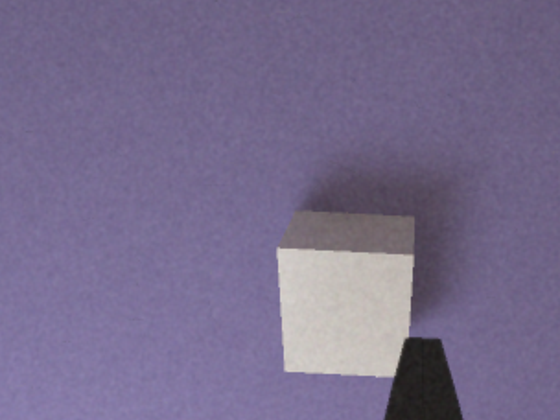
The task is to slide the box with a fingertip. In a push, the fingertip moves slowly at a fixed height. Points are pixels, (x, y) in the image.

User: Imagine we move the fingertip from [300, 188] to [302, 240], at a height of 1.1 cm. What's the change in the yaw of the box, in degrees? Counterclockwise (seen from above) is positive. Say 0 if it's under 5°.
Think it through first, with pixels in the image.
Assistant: In the image, it goes mostly down.
The center of mass is at [350, 293]. Projected to the push's height, it's at [352, 283].
The push's line passes left of the center of mass.
Pushing down, left of the center of mass, turns it counterclockwise.
Answer: 10
